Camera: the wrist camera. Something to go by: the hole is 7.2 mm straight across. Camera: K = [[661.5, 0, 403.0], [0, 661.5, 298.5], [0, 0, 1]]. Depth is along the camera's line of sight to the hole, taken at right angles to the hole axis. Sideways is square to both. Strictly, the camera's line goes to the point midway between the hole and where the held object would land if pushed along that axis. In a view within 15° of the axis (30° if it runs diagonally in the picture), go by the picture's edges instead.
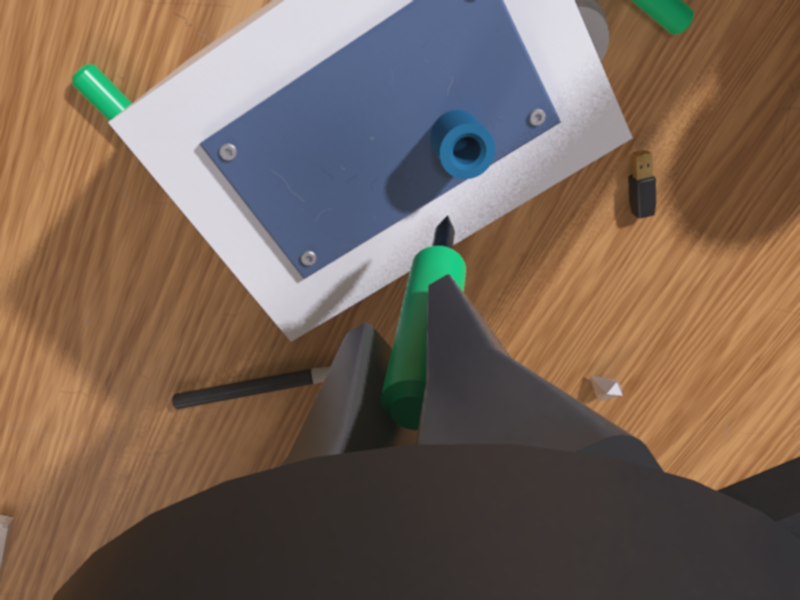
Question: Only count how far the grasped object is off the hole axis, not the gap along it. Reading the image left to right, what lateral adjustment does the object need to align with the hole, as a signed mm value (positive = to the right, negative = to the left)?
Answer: +12.8 mm
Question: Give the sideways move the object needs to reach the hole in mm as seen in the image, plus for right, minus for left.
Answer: +12.8 mm
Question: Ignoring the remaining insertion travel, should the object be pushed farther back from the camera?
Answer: No.
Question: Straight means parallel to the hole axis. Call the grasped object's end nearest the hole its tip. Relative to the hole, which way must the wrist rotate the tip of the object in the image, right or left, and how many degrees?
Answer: Left, 17 degrees
